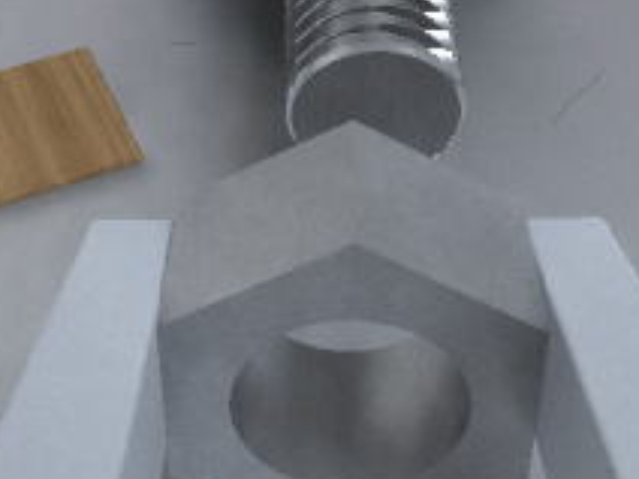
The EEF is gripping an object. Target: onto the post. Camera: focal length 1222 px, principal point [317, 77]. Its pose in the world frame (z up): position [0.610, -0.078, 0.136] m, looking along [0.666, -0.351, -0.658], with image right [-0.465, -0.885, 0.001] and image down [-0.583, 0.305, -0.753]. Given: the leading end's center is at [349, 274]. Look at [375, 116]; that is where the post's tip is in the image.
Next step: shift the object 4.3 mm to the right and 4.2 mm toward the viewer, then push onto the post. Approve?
Not yet. Swing the object's rear end 9 degrees away from the viewer, pivoting on its leading end. Then make that move, and push it straight on.
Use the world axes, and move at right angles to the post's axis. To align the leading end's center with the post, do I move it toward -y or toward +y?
-y
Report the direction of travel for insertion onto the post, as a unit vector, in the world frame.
[0.89, -0.46, 0.00]
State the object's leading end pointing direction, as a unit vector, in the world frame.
[0.87, -0.48, -0.15]
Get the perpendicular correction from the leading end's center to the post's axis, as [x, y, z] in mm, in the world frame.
[-1.8, -3.5, 4.5]
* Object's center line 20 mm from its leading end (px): [350, 406]
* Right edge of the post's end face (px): [460, 112]
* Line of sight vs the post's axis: 43 degrees
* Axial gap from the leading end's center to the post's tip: 22.2 mm
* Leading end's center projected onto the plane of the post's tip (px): [344, 141]
